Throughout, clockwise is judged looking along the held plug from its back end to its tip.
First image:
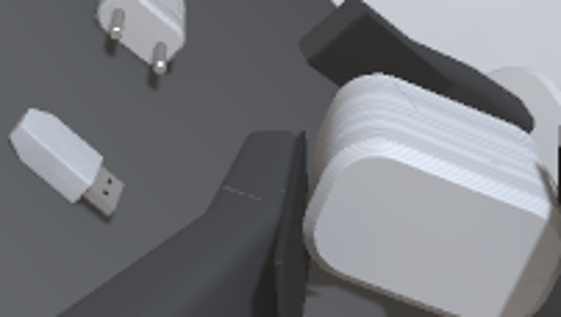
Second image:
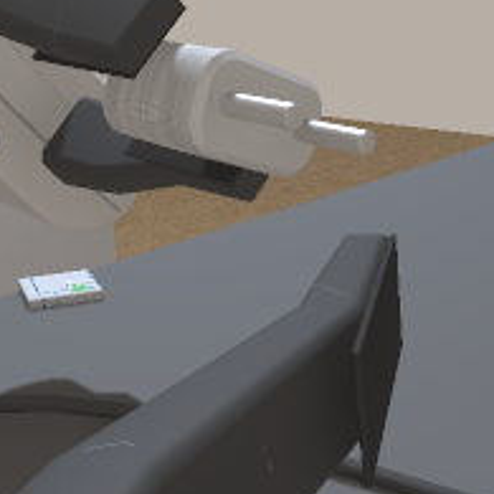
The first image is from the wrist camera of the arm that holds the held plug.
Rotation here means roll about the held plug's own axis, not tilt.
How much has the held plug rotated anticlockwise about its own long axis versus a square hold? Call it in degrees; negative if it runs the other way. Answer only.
-24.1
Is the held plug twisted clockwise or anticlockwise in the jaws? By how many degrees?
clockwise, 24.1°
